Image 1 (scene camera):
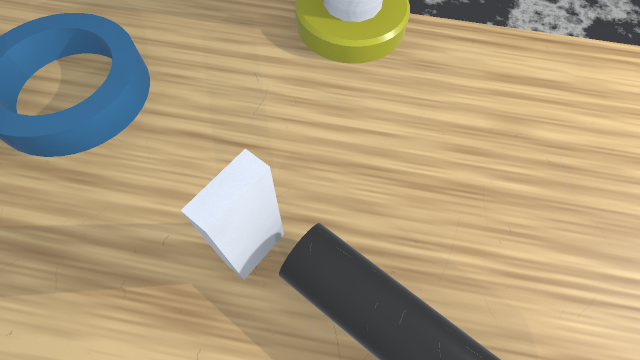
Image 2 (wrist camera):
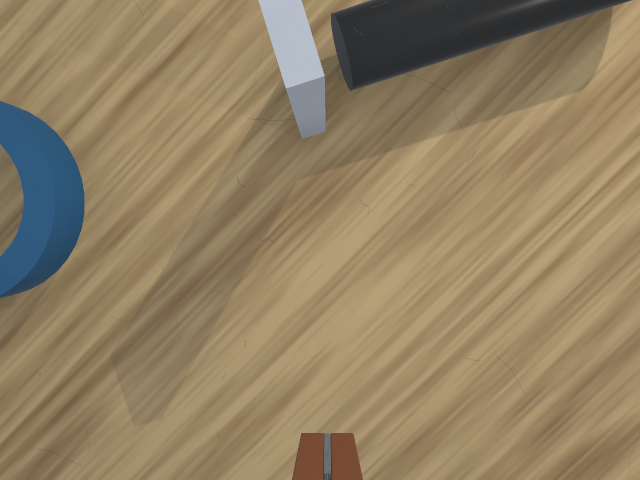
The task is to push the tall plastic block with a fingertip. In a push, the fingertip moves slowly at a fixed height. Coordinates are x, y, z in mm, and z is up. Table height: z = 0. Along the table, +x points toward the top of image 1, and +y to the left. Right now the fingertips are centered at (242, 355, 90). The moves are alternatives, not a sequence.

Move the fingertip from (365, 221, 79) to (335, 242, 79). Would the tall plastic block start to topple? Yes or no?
Yes

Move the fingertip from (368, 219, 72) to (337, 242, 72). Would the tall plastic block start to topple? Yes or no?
Yes
